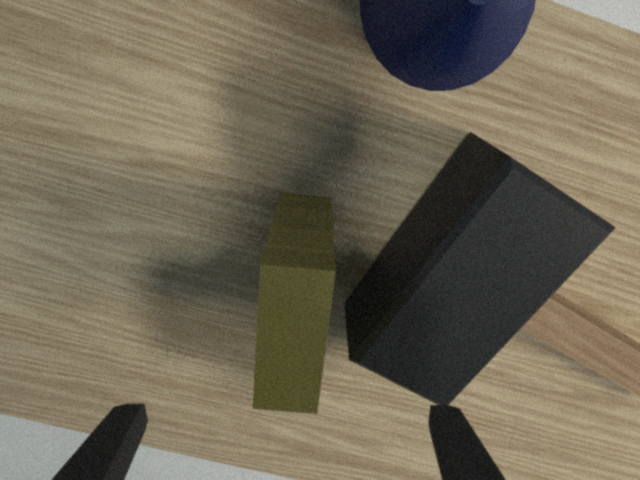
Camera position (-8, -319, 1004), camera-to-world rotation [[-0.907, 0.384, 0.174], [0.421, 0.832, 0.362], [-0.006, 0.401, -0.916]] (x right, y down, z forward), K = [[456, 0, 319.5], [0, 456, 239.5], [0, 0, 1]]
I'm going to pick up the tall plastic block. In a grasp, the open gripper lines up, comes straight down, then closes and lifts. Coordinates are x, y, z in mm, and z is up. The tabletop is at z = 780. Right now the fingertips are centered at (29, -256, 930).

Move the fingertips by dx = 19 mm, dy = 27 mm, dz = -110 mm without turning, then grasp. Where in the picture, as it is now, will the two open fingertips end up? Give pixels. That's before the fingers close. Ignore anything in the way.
(229, 288) and (359, 289)

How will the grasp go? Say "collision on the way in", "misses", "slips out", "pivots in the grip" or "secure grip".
secure grip
